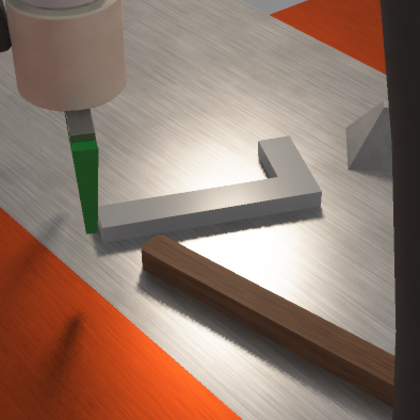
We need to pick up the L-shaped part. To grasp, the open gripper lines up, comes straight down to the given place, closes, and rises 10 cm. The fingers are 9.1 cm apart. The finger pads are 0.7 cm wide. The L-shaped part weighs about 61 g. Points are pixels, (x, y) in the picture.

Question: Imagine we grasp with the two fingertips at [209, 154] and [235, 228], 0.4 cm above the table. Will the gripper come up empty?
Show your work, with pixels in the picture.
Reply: Way in: clear.
The fingers overlap it by 0.9 cm from their tips.
Width at the pads: 2.4 cm
Once gripped, the pads press on it head-on.
Weight: about 61 g
Center of mass: [227, 195], 0.9 cm horizontally from the middle of where it's gripped
The pads can hold that.
Answer: No
